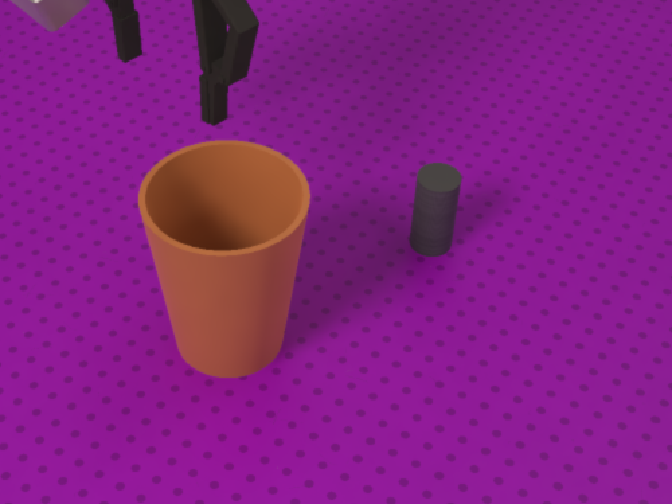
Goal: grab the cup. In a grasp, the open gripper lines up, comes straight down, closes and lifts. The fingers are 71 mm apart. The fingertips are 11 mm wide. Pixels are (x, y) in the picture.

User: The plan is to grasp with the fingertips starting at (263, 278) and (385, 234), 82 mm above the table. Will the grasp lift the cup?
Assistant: No.
